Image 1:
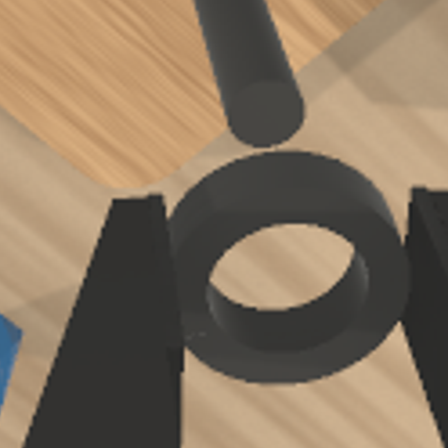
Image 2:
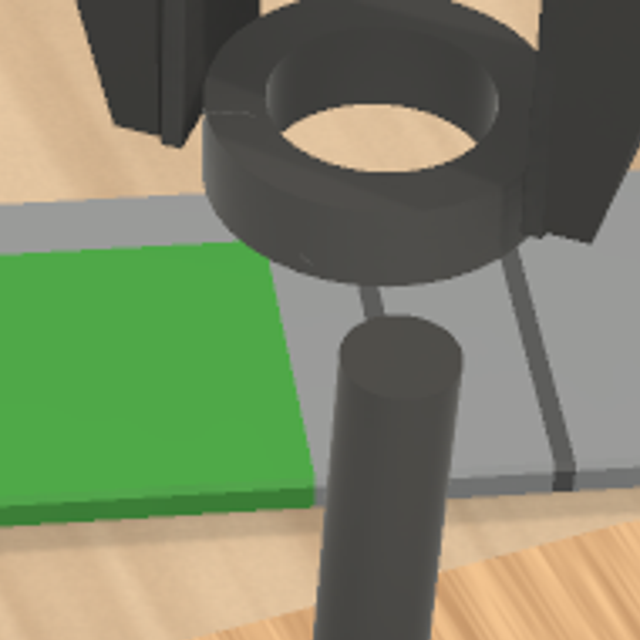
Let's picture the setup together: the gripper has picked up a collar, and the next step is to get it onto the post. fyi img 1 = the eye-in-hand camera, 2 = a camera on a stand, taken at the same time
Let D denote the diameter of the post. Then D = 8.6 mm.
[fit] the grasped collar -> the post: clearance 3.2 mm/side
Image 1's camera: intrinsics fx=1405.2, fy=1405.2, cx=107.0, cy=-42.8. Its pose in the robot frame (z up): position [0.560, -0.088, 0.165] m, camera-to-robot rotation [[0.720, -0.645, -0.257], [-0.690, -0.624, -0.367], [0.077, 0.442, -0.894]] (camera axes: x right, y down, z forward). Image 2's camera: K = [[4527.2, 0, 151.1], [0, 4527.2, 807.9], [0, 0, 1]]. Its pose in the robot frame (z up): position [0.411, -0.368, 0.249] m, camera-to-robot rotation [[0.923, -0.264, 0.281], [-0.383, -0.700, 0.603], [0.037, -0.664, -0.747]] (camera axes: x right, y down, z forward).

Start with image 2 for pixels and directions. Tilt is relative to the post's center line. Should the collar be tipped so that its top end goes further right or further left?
right
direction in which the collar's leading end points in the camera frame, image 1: [-0.04, -0.43, 0.90]
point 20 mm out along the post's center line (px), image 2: (425, 130)
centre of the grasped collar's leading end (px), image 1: (277, 248)
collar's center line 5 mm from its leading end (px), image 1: (285, 280)
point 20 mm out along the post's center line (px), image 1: (303, 229)
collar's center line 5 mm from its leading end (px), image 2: (380, 114)
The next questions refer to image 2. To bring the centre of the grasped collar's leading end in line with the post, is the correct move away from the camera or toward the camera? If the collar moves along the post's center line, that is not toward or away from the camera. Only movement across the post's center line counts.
away
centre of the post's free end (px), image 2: (401, 356)
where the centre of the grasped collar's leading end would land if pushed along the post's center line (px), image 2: (357, 381)
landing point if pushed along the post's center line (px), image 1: (246, 142)
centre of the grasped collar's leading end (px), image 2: (377, 175)
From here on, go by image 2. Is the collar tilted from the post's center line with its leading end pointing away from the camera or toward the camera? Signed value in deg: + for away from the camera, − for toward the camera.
-1.3
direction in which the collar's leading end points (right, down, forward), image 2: [-0.01, 0.68, 0.73]
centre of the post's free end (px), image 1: (266, 114)
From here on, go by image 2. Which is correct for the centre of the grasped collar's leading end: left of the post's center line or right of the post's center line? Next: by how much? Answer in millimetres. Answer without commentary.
3 mm left
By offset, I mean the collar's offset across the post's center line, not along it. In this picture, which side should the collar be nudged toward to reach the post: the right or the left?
It should be nudged toward the right.
